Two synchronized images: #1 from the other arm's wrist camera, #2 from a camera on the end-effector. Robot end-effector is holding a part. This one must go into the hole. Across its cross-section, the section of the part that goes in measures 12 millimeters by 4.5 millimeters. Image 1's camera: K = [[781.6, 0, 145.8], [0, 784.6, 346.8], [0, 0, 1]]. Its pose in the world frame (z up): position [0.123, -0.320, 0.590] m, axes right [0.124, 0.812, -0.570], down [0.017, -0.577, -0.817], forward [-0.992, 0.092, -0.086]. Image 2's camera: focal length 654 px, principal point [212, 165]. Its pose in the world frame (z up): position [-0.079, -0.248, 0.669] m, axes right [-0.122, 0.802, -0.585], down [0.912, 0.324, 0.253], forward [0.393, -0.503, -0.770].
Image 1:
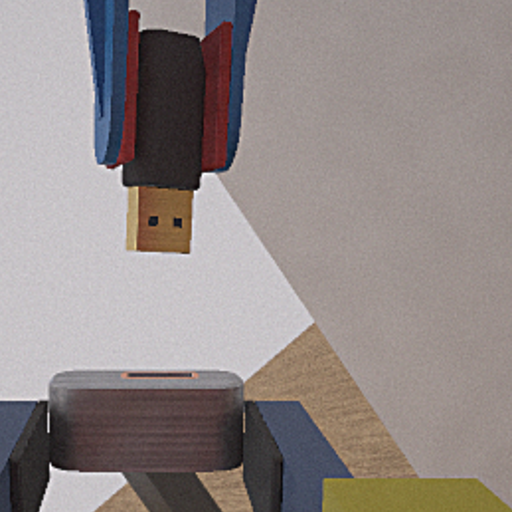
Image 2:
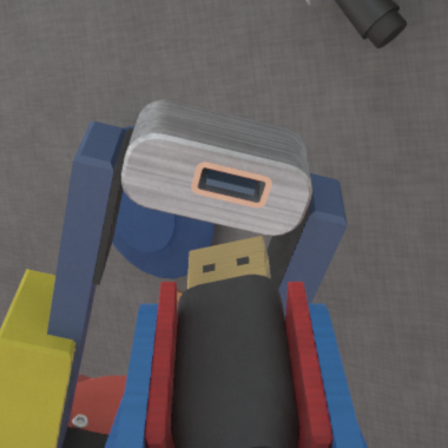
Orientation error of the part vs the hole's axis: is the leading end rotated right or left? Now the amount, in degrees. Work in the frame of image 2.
left, 3°

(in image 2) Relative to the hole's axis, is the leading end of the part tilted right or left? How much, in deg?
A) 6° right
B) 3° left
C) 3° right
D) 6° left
B

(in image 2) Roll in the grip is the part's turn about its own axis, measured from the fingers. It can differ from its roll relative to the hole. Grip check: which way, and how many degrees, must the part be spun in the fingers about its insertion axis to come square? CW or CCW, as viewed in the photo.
CW 15°

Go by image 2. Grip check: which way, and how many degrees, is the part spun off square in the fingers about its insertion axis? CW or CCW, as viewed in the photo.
CCW 15°

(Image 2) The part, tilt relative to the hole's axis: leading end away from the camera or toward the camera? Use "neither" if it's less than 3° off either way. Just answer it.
neither

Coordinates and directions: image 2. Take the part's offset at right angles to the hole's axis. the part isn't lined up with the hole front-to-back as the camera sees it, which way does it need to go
back, away from the camera

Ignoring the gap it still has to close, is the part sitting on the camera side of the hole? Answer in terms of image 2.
Yes

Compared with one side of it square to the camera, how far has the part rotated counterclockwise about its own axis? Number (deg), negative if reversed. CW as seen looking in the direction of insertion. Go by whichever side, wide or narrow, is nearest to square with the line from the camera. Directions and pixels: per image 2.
12

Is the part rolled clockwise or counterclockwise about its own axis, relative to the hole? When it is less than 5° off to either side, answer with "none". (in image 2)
counterclockwise

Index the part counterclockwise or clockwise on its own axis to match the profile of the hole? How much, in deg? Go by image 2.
clockwise, 29°
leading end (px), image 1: [158, 252]
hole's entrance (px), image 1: [159, 375]
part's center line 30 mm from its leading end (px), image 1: [165, 89]
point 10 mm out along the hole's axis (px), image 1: [160, 323]
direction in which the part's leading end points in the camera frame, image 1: [-0.04, 0.99, 0.11]
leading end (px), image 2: [228, 253]
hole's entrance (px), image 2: [231, 185]
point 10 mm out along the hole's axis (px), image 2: [230, 214]
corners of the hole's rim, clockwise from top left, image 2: [202, 166], [266, 181], [259, 203], [196, 188]
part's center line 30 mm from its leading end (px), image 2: [234, 404]
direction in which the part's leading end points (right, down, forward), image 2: [0.00, -0.48, 0.88]
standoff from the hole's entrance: 23.4 mm
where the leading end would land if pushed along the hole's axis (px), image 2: [231, 178]
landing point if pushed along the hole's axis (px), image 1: [158, 374]
